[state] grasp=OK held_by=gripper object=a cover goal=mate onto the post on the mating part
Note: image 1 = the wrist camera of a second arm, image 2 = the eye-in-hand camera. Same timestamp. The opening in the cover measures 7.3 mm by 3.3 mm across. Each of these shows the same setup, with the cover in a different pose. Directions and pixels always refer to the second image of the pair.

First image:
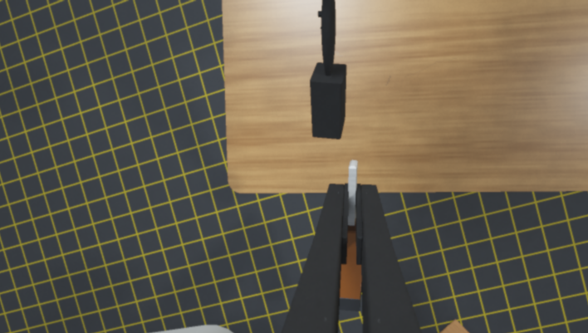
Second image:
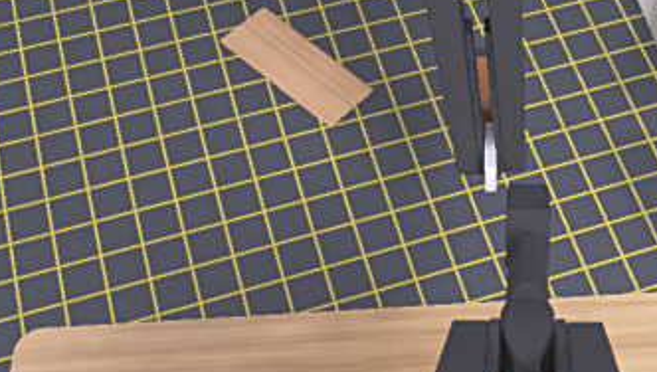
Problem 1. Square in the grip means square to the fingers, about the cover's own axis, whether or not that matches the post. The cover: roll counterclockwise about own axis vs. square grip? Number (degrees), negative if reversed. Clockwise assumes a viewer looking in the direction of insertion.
0
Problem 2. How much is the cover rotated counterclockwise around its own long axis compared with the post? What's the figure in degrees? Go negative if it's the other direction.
-1
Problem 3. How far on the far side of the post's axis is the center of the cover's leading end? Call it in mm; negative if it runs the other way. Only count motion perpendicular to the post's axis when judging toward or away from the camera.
1.5
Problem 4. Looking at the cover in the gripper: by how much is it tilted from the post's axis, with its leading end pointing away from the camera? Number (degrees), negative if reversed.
15
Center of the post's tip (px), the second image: [490, 181]

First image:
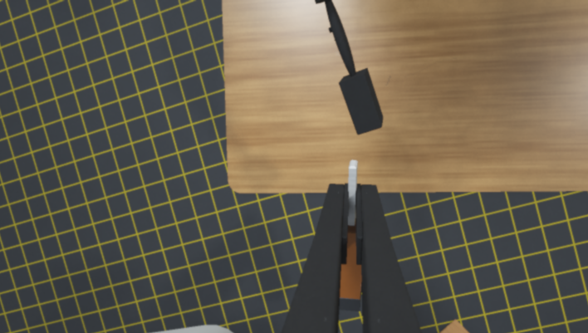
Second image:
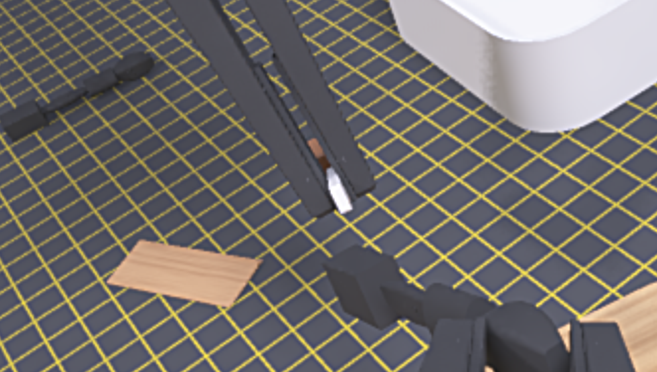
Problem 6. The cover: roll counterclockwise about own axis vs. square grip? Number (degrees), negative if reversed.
23
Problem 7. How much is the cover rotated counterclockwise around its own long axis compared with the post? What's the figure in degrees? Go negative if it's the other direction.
-2
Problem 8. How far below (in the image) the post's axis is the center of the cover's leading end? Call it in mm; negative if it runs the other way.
16.9
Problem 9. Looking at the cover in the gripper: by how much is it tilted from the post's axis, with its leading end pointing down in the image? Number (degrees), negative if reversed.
6
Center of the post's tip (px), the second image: [340, 199]

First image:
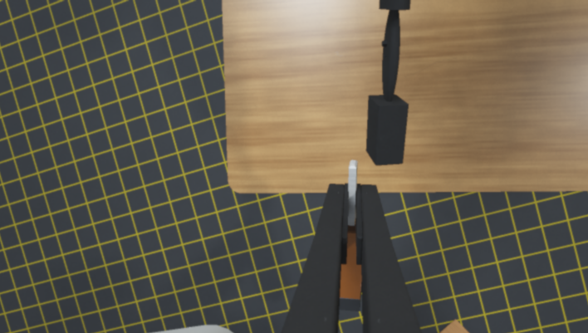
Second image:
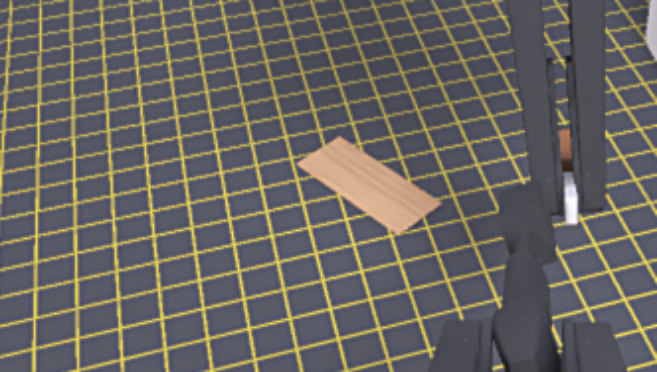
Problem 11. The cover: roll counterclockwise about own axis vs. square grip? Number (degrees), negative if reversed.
19
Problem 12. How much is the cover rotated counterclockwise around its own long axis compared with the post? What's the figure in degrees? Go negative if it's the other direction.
16
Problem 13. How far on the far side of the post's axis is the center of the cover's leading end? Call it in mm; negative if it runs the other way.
-2.2
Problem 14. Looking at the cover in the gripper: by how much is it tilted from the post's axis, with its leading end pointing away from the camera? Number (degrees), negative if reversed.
0
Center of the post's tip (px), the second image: [571, 212]

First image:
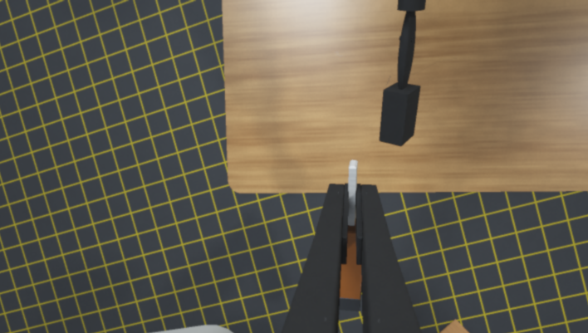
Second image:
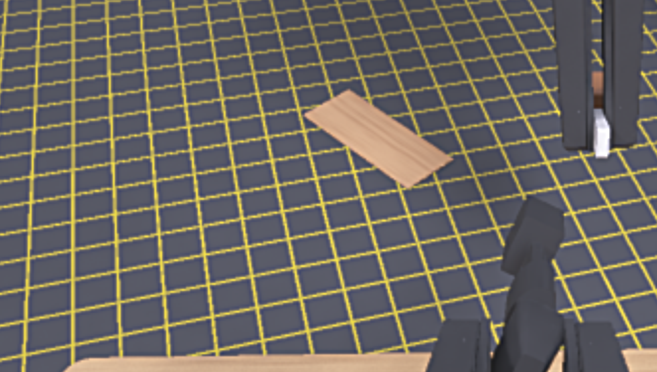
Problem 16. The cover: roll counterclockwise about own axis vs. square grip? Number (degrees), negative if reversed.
-24
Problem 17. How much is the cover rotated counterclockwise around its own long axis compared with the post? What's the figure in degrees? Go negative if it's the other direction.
-24
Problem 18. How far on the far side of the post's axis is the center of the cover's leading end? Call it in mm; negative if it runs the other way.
16.8
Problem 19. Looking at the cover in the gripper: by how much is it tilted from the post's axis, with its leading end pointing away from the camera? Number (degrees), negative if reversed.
3
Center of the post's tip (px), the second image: [603, 144]

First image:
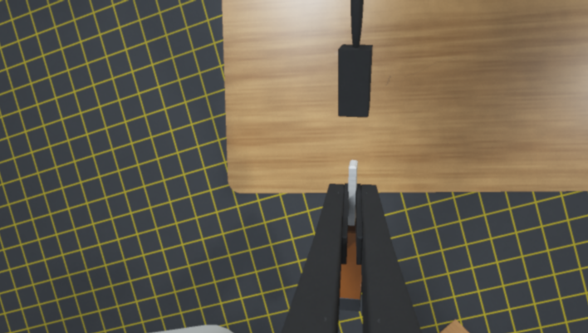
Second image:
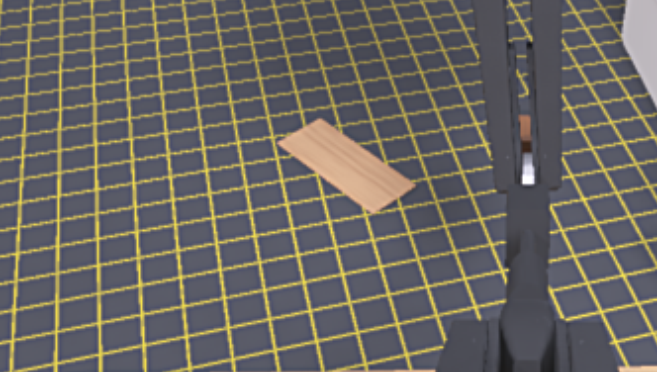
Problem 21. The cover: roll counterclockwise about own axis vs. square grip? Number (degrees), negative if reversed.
0
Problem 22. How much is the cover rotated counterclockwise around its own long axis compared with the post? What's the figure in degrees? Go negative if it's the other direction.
0
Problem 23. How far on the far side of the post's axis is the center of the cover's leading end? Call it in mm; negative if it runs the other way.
0.0
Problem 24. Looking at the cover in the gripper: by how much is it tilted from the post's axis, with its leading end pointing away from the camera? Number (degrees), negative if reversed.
0
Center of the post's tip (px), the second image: [527, 189]
